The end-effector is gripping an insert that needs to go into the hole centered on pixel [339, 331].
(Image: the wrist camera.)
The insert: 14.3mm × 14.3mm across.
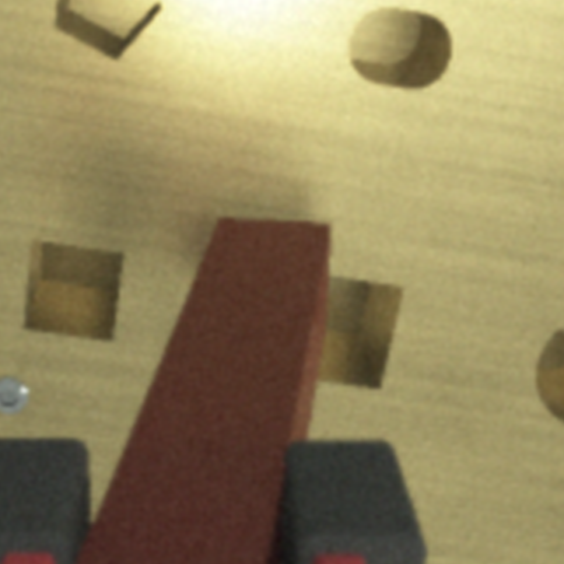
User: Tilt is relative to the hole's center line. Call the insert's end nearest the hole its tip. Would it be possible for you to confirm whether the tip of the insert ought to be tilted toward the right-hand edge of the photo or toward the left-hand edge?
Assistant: It ought to be tilted toward the left-hand edge.

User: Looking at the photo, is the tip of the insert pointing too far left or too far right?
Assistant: It's pointing too far right.

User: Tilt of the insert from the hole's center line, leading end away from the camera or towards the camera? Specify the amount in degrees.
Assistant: 1.9° towards

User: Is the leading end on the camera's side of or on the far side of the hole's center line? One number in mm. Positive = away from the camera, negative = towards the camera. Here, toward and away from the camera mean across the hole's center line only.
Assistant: -13

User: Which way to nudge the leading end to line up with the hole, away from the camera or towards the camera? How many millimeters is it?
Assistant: 13 mm away

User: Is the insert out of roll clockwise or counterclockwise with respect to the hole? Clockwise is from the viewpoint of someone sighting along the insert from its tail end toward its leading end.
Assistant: Counterclockwise

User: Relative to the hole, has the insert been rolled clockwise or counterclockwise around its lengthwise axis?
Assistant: Counterclockwise

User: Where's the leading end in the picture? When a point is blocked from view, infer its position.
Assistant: (274, 272)

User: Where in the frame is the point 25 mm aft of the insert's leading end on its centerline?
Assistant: (252, 350)

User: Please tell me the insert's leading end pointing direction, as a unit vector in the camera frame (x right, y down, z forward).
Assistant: [0.14, -0.56, 0.82]

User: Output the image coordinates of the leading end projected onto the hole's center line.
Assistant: (346, 351)

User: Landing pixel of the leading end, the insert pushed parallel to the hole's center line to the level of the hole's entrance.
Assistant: (270, 255)
